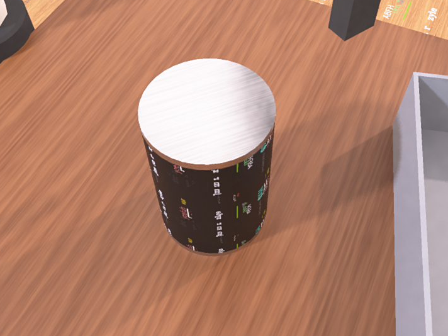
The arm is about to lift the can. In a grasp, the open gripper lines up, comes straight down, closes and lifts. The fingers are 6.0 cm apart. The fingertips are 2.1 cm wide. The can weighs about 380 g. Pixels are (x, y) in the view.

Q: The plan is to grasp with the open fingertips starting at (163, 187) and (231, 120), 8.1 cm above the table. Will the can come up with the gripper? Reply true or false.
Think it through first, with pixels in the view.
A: Way in: a finger hits the can at (216, 79).
Answer: false
